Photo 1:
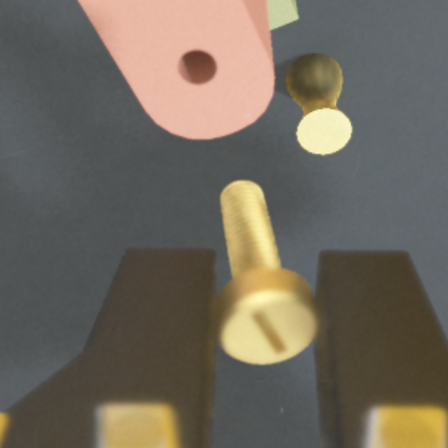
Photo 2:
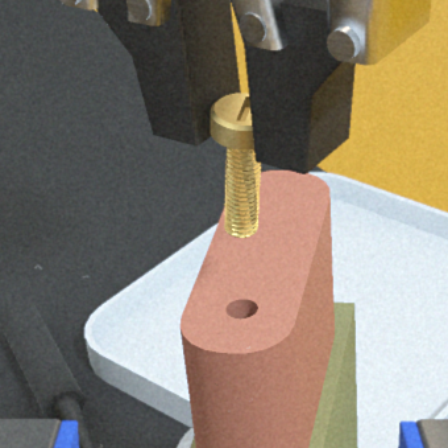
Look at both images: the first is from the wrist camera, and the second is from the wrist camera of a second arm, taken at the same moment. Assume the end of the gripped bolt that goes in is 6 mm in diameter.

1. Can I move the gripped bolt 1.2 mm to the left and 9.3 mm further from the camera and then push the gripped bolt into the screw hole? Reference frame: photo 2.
Not yet. Tilt the gripped bolt's tail end 6 degrees to the left and 4 degrees further from the camera, pivoting on its tip. Then make that move, and push it straight in.
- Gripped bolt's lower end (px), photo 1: (241, 197)
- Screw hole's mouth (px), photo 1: (197, 67)
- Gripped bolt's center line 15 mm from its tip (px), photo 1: (257, 274)
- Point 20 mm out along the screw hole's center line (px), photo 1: (191, 138)
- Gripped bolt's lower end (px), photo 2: (241, 228)
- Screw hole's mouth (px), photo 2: (241, 308)
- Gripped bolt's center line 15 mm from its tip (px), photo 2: (243, 156)
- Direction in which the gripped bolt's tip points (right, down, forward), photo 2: [-0.03, 0.76, 0.65]
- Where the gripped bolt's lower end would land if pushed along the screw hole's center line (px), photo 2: (250, 338)
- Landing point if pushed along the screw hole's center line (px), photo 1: (239, 102)
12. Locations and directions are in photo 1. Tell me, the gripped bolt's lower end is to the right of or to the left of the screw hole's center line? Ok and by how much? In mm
Right, 7.0 mm
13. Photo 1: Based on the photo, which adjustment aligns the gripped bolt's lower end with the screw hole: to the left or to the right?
Left
